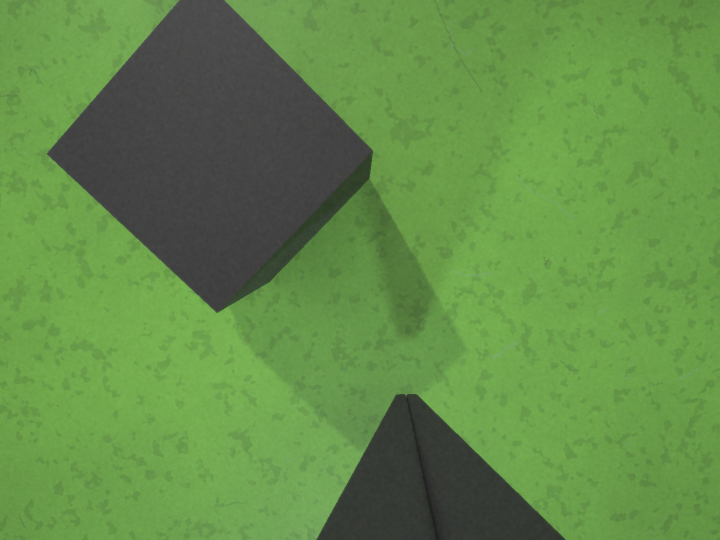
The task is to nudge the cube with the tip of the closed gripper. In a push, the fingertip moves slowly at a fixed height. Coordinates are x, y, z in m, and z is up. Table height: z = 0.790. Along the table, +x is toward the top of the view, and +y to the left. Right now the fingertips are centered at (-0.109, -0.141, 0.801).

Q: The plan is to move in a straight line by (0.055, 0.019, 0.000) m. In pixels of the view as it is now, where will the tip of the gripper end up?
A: (329, 182)

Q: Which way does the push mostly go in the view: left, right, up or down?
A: up

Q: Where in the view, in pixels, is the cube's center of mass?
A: (244, 168)

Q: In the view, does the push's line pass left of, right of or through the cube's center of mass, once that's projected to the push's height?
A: Right of it

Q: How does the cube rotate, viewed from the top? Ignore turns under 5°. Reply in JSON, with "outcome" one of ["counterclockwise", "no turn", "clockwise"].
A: {"outcome": "counterclockwise"}
